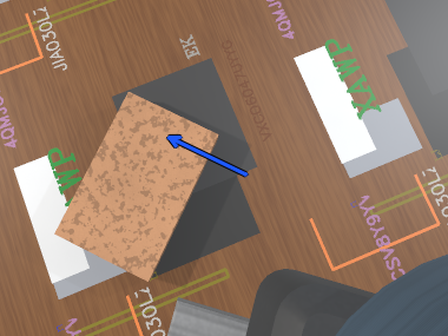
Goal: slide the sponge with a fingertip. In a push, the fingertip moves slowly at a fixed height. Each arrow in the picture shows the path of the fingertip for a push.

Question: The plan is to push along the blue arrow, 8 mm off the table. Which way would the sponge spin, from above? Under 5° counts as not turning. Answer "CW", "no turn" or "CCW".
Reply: CCW
